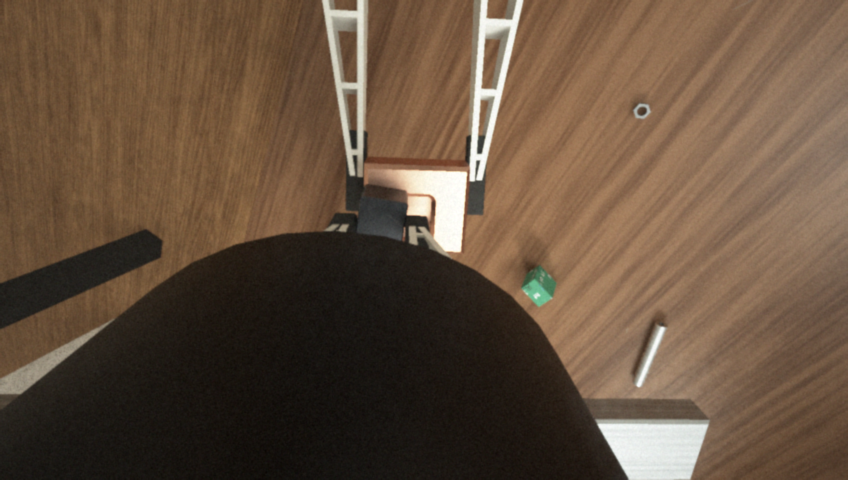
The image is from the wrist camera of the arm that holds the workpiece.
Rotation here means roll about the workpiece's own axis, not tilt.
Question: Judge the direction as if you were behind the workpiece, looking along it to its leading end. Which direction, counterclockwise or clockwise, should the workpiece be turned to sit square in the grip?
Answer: counterclockwise
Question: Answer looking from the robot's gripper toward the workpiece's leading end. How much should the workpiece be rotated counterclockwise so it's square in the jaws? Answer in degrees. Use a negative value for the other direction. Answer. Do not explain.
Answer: 8
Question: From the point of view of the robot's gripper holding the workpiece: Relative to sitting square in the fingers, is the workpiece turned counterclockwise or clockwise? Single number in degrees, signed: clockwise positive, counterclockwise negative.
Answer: 8
